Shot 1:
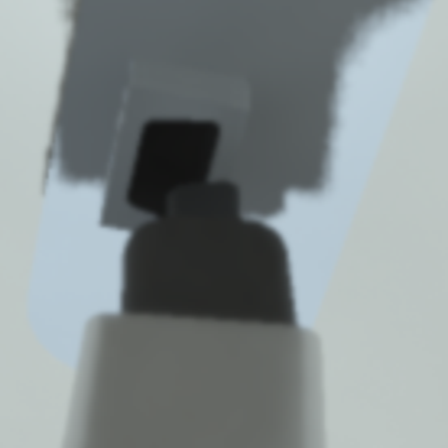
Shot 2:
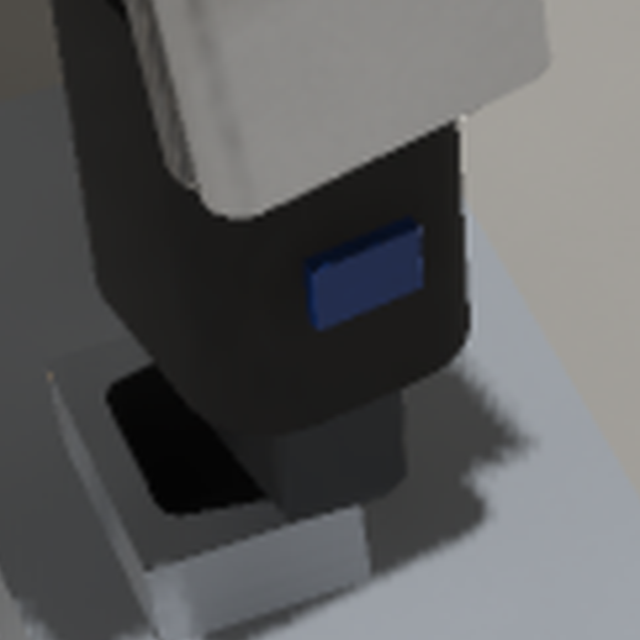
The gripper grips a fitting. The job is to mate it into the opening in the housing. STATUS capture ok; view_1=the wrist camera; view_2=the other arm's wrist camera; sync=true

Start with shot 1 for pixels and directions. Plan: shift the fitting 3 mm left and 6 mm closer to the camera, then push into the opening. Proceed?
Not yet. Tilt the fitting's rear end 2.3 deg left, pivoting on its leading end. Turn it 9.6 deg clockwise, as seen from its rear end. Then make that move, and push it straight in.
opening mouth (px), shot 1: (171, 169)
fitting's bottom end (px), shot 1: (200, 220)
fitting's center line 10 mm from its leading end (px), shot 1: (202, 277)
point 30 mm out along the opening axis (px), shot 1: (160, 353)
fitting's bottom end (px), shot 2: (299, 454)
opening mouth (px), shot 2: (199, 430)
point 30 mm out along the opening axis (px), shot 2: (119, 35)
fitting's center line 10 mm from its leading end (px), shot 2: (286, 329)
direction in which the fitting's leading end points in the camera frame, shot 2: [-0.03, 0.60, 0.80]
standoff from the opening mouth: 1 mm
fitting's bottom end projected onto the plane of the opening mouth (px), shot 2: (302, 466)
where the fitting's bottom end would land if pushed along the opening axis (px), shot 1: (200, 215)
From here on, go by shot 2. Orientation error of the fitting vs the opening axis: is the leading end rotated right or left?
left
